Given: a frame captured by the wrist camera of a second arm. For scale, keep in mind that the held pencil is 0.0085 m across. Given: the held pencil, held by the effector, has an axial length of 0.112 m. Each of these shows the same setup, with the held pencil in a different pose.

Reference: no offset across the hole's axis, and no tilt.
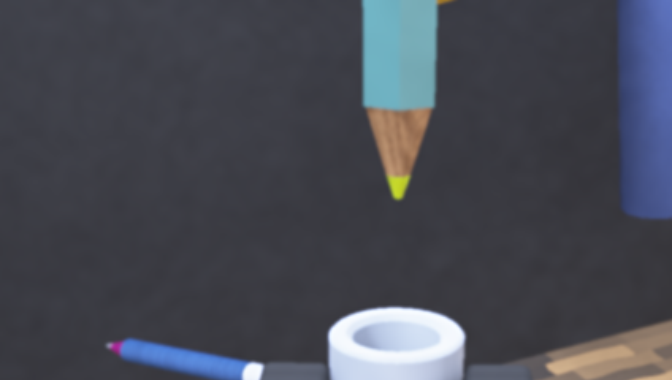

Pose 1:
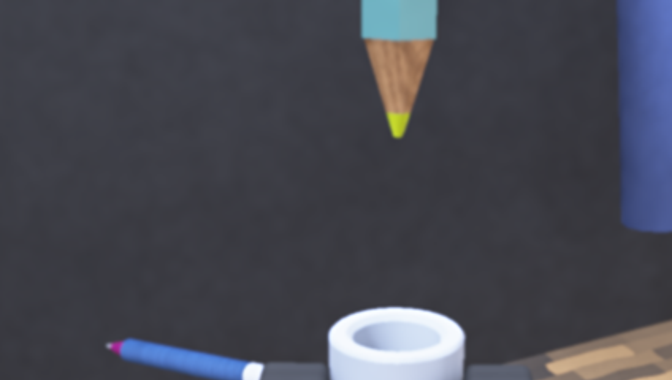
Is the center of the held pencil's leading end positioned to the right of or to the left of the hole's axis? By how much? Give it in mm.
left, 0.1 mm

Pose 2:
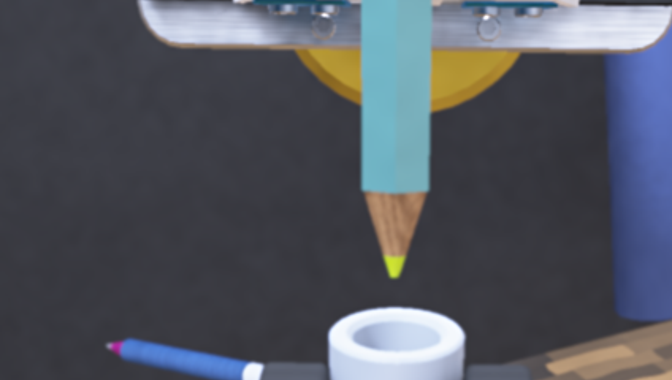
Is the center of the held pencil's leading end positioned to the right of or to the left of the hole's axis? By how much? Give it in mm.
left, 0.3 mm

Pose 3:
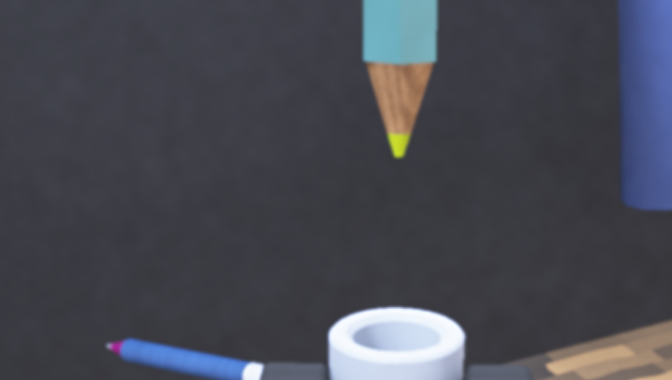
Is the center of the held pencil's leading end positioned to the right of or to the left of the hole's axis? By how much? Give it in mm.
0.0 mm

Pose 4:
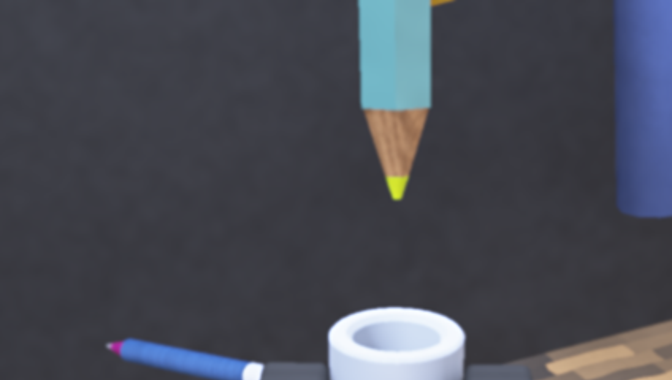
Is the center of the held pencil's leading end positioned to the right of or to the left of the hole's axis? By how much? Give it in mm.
left, 0.1 mm

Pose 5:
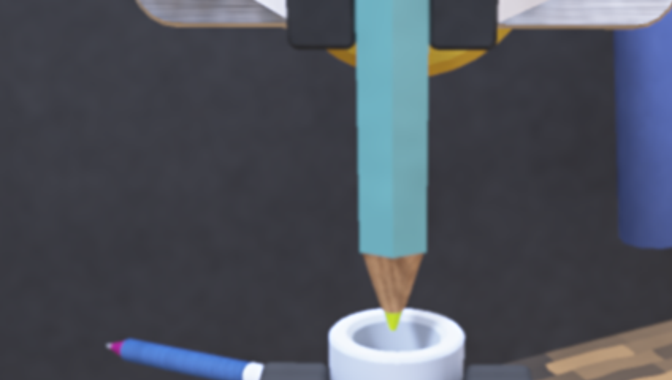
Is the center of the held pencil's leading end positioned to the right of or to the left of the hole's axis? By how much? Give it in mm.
left, 0.4 mm

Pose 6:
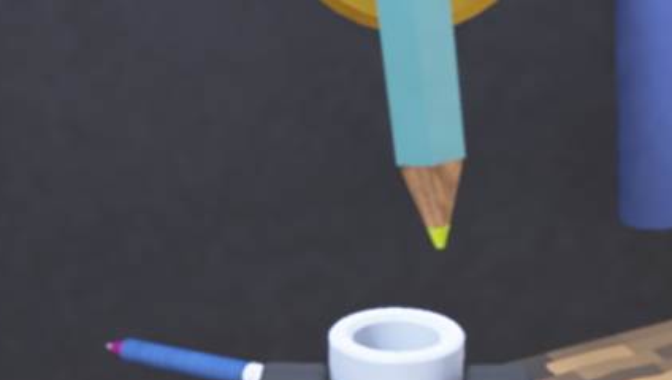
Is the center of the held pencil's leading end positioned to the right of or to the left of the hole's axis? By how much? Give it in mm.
right, 4.8 mm

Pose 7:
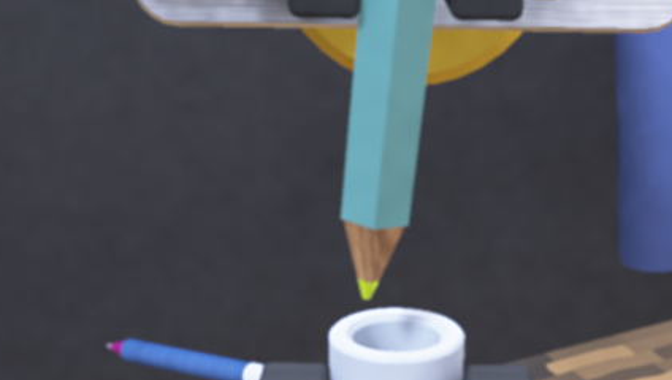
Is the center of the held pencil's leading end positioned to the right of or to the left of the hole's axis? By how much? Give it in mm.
left, 3.6 mm
